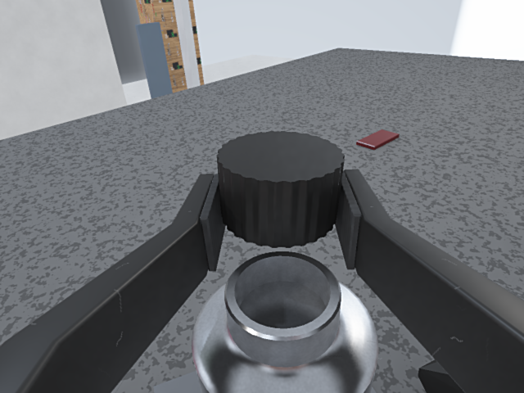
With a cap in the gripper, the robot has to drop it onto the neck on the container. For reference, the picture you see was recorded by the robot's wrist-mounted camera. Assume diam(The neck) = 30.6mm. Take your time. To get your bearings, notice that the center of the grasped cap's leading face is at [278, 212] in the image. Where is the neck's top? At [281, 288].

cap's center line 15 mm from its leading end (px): [279, 170]
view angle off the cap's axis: 57 degrees
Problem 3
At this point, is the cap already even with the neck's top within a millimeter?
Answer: no
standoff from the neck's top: 5.3 mm
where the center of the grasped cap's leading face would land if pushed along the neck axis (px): [278, 225]
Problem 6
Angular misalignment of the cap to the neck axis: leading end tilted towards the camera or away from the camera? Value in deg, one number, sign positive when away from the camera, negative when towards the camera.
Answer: -1
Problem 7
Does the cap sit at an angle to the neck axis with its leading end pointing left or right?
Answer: left
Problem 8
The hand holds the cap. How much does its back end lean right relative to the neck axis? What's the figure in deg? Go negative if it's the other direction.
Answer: 3
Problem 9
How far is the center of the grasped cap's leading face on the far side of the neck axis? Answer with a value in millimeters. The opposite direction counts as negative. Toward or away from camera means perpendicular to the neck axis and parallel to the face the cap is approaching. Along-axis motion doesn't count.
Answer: 27.7
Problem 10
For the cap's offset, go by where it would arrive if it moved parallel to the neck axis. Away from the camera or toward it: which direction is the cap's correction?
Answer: Toward the camera.
